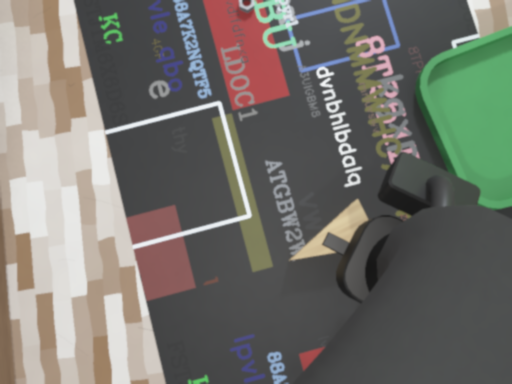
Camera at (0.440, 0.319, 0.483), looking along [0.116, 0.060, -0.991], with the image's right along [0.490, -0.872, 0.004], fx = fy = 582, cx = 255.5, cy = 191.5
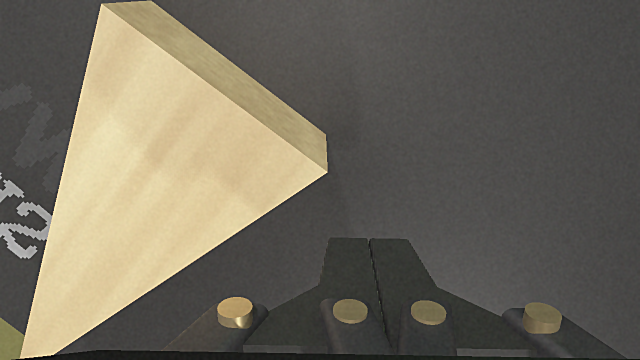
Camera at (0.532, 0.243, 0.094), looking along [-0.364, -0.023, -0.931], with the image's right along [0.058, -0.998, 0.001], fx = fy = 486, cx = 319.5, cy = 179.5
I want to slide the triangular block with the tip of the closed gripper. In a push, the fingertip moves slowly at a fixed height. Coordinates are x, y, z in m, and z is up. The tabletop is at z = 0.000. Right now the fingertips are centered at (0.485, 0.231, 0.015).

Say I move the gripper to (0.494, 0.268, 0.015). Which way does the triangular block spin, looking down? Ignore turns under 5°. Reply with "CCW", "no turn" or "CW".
no turn
